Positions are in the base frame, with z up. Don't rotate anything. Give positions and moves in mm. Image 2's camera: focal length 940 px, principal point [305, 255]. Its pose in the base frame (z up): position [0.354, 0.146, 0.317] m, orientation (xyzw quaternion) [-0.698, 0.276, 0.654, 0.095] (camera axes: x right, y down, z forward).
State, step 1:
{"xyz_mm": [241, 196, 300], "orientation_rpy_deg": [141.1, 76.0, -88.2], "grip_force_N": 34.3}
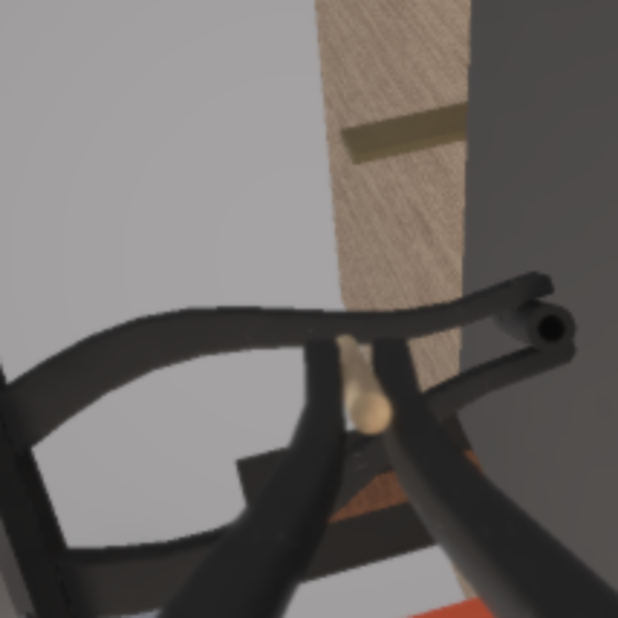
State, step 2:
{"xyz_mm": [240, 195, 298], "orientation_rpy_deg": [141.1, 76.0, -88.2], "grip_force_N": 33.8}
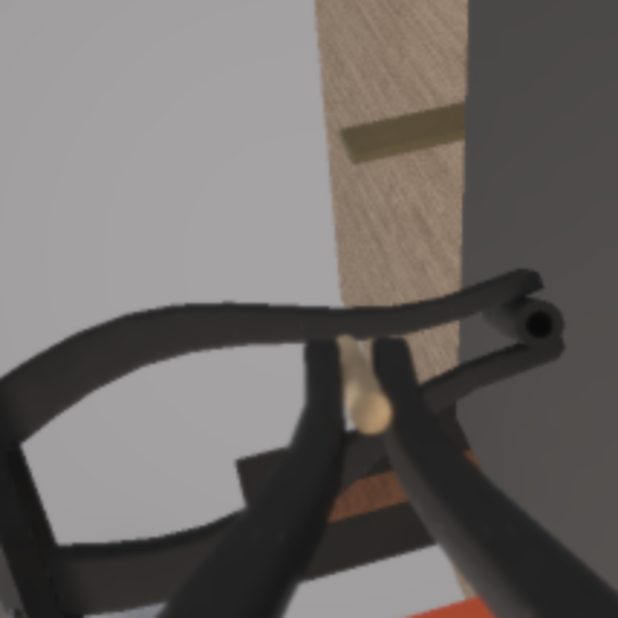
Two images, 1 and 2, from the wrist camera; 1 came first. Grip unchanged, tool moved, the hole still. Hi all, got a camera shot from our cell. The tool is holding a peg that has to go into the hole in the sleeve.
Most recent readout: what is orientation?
[141.1, 76.0, -88.2]

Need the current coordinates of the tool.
[240, 195, 298]

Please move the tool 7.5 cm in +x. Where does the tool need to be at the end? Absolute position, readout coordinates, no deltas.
[315, 195, 298]

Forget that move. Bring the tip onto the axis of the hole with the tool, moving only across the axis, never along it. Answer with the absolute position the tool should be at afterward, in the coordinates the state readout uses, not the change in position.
[242, 189, 265]
